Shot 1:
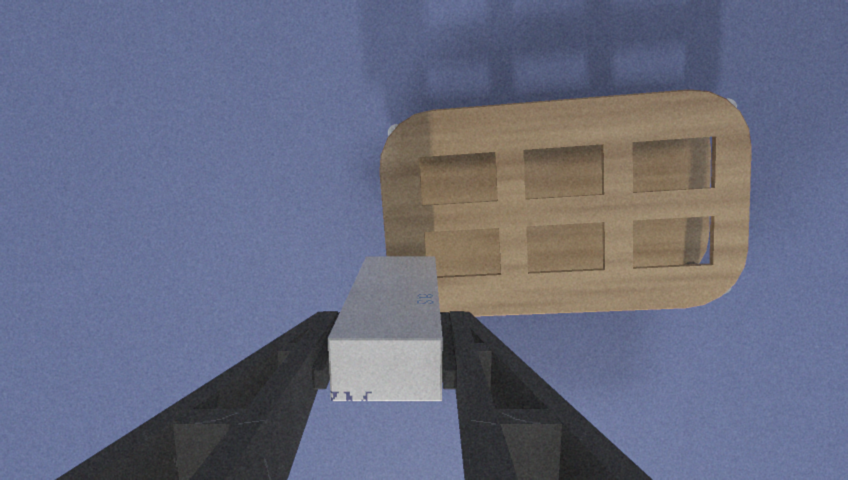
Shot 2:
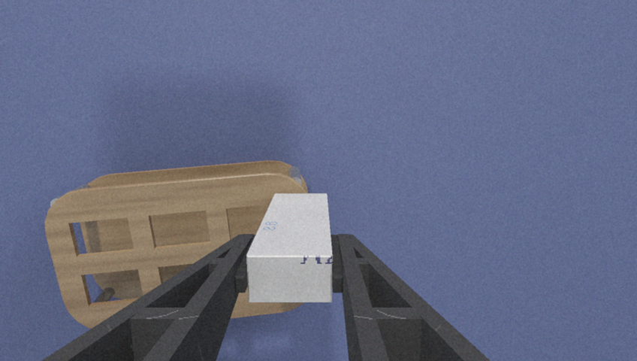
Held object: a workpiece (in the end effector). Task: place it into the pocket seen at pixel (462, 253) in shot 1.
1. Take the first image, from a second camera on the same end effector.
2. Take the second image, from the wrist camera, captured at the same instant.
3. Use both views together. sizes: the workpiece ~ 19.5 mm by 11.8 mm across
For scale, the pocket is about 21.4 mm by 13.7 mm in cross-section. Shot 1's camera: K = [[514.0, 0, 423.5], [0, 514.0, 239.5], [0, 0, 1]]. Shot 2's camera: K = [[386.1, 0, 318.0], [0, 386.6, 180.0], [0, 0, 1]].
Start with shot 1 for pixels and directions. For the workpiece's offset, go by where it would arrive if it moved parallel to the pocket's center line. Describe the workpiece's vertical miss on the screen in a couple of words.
Too far down

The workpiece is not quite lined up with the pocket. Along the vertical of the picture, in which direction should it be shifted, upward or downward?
Upward

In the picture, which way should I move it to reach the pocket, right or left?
right

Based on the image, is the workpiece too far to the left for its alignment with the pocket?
Yes

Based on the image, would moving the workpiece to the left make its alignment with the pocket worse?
Yes

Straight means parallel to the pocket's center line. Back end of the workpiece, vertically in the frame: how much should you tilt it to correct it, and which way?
2°, up

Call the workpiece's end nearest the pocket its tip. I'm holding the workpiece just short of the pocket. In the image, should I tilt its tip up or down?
Down

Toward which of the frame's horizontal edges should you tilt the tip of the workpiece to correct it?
Toward the bottom edge

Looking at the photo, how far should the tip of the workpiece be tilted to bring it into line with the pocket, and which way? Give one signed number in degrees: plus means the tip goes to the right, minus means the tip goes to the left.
5°

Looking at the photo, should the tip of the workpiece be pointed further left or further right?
It should be pointed further right.

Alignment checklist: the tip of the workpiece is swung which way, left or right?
left

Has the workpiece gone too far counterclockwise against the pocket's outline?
No

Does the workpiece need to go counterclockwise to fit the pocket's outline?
Yes

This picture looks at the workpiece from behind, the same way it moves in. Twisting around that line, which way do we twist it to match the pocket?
Counterclockwise.
